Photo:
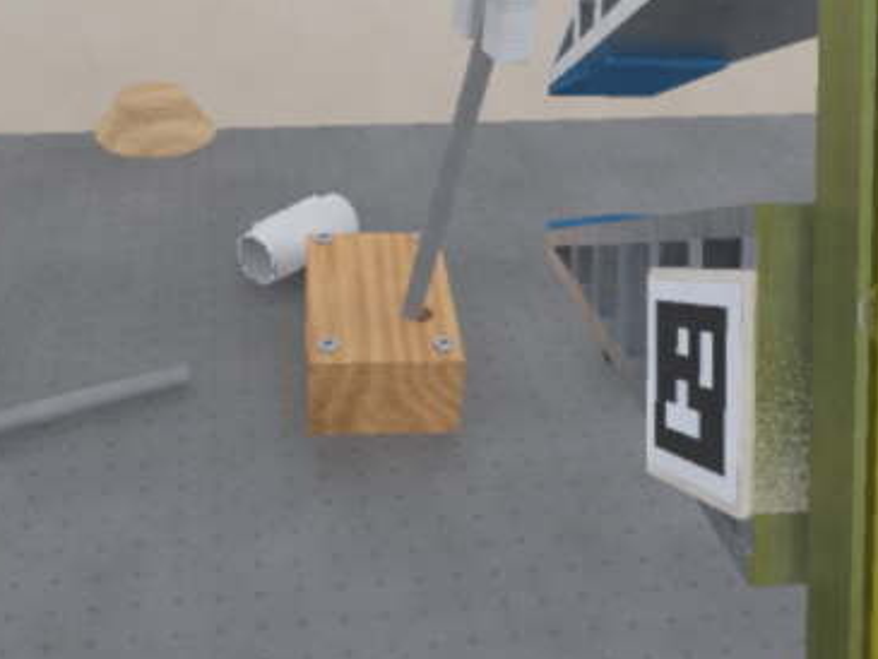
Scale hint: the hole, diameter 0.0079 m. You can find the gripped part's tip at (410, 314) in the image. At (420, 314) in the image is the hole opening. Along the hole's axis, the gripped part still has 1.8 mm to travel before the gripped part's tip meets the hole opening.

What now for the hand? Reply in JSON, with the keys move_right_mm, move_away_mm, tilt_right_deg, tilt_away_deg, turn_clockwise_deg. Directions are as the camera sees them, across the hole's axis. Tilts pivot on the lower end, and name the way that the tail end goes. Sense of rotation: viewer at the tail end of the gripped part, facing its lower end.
{"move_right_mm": 2.9, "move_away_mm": 3.0, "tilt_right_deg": -10, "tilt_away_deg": 3, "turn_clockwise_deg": 0}
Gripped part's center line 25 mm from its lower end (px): (430, 242)
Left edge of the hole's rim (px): (407, 313)
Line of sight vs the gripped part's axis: 53.0°
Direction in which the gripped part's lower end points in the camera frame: [-0.20, 0.77, 0.61]
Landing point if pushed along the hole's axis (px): (410, 319)
